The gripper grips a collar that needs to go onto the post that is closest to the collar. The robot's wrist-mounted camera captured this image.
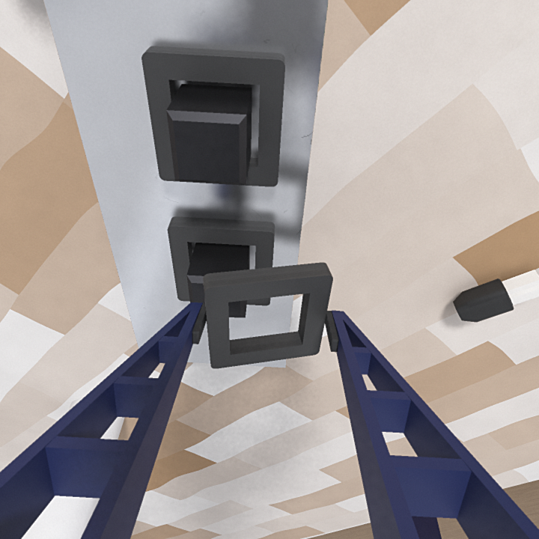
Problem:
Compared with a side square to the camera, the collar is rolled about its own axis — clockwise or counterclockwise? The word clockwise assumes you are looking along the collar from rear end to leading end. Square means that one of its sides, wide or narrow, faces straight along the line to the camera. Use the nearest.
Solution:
Clockwise
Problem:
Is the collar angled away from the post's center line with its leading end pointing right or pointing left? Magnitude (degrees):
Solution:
Left, 13 deg
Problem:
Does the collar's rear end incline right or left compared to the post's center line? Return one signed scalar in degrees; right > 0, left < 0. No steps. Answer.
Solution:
13
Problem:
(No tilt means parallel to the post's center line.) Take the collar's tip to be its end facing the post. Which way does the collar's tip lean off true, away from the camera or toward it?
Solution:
Away
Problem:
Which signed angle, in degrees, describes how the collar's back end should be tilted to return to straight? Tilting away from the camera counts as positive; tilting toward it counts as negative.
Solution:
+2°
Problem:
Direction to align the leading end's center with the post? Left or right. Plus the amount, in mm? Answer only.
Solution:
Left, 18.7 mm
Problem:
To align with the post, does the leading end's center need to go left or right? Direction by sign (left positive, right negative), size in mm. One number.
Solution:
18.7
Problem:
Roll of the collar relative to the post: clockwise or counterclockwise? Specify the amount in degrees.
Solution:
0 deg
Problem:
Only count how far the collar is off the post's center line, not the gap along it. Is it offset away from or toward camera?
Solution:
Toward
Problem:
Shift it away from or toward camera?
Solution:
Away
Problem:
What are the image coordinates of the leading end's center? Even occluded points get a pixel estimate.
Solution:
(264, 311)
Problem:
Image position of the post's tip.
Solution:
(216, 301)
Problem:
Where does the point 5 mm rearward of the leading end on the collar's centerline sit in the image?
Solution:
(267, 321)
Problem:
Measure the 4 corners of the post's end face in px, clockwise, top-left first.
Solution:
(191, 282), (240, 285), (240, 317), (195, 315)
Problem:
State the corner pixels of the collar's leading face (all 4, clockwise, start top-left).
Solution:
(202, 273), (327, 261), (313, 340), (209, 354)
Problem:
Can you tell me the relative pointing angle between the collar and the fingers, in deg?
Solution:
23 deg
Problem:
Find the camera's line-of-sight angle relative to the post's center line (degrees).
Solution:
47 deg
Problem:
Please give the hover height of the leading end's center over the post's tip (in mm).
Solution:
9.7 mm
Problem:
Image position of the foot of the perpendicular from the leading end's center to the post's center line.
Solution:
(213, 319)
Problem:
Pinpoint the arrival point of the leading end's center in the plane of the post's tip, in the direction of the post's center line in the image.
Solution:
(265, 292)
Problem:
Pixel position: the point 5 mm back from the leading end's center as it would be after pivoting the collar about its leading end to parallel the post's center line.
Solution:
(264, 321)
